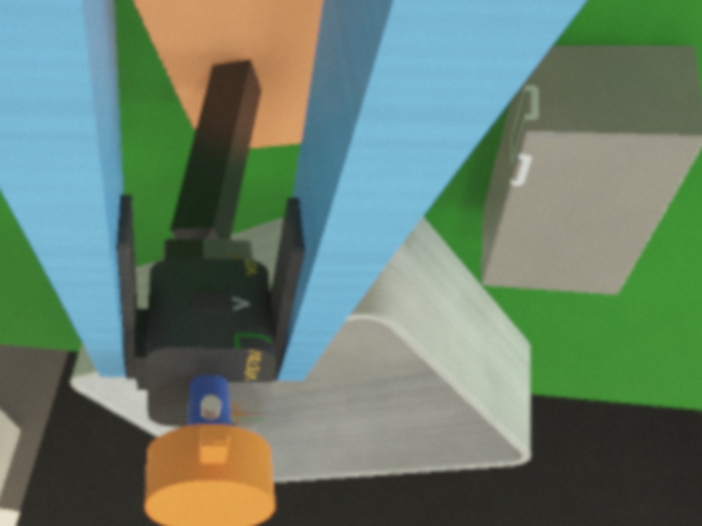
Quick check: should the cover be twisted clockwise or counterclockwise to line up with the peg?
counterclockwise
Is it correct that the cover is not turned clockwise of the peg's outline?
No
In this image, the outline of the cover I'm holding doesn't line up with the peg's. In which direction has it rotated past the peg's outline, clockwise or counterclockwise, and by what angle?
Clockwise, 21°.
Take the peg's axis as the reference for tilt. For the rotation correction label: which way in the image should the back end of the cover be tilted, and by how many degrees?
Left, 10°
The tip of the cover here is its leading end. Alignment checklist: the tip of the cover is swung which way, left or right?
left
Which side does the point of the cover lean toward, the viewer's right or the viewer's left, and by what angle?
The viewer's left, 10°
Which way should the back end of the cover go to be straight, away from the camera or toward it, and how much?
Away from the camera, 9 degrees.
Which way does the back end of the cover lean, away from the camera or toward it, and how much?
Toward the camera, 9 degrees.
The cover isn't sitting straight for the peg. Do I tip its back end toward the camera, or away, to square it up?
Away
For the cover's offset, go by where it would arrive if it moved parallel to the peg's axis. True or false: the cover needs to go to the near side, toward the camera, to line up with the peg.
False
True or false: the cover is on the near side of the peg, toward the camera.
True
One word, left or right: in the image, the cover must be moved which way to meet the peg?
left
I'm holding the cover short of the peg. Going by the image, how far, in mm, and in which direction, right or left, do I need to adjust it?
3 mm, left
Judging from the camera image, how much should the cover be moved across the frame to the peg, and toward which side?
3 mm toward the left
